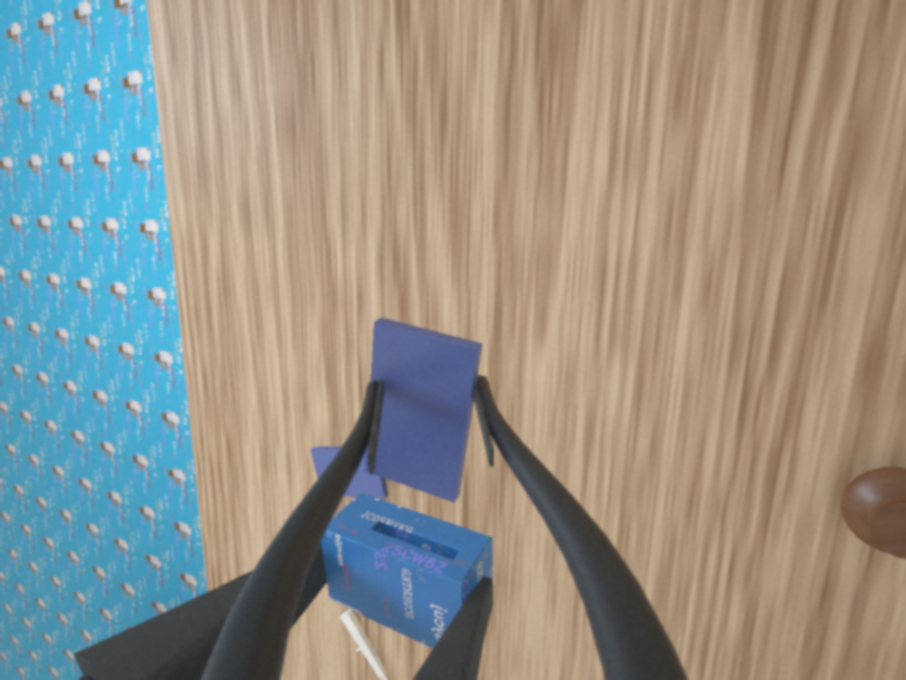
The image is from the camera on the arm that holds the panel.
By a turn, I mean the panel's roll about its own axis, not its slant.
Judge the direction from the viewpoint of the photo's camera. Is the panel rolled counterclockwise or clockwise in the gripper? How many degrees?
Clockwise, 25°
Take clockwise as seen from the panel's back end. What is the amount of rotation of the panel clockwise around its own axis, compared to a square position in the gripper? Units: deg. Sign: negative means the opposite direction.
25
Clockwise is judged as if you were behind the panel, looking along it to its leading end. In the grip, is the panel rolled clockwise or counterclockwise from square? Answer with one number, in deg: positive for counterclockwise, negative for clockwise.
-25
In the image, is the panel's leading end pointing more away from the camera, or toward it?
Away
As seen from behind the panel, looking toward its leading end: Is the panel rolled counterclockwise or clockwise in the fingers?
Clockwise
